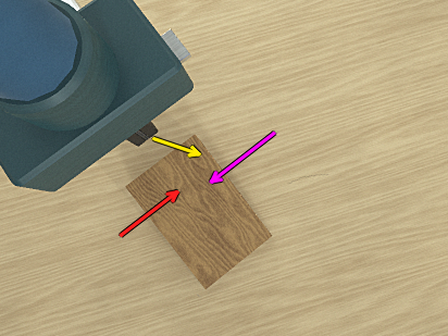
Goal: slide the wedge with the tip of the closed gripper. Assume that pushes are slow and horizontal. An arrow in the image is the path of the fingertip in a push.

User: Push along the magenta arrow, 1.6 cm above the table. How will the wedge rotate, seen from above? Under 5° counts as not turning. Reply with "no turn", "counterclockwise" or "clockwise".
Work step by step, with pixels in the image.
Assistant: The push goes from (274, 133) to (211, 181).
In the image, it goes mostly left.
The center of mass is at (191, 198).
The push's line passes through the center of mass.
Pushing left, through the center of mass, slides it with almost no turn.
Answer: no turn
